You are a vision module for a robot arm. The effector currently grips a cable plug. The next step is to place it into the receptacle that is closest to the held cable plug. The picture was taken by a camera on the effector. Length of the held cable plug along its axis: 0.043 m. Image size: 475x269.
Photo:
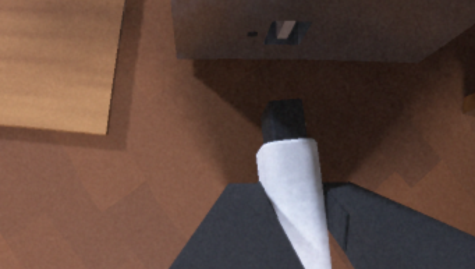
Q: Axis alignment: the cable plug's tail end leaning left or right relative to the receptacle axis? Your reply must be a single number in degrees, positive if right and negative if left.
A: 6
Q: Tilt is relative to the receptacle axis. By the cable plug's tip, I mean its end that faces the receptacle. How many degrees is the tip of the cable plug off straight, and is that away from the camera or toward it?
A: 2°, away from the camera
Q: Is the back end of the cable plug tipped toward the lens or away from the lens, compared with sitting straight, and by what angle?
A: Toward the lens, 2°
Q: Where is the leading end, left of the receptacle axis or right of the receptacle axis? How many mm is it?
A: 1.9 mm left
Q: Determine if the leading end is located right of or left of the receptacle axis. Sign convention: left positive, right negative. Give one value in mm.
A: 1.9
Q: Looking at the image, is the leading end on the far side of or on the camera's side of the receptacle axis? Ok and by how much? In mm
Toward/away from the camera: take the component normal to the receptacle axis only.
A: 8.5 mm to the far side
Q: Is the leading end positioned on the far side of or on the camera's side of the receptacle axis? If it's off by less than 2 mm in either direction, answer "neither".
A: far side
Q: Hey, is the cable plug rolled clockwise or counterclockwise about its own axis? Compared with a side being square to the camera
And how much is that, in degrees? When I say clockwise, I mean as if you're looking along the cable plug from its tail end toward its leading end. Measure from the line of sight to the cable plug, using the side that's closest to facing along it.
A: 11° clockwise
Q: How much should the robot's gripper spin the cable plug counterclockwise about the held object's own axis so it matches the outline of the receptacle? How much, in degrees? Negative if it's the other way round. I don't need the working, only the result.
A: 0
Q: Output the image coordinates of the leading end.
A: (280, 107)
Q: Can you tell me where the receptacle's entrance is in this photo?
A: (286, 33)
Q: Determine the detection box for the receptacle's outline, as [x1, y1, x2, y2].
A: [262, 20, 313, 45]
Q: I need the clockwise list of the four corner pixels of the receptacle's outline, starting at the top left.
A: (272, 20), (313, 21), (298, 45), (262, 44)
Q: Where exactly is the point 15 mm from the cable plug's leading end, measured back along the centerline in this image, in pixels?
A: (289, 182)
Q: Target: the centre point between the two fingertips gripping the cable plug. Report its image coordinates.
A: (288, 196)
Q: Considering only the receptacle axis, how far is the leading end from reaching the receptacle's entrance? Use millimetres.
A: 12.4 mm
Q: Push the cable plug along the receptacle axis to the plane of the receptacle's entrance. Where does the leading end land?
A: (277, 47)
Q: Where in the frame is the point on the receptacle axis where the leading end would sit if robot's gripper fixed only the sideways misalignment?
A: (289, 98)
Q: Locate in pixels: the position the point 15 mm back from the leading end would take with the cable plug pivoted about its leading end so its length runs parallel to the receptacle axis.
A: (282, 183)
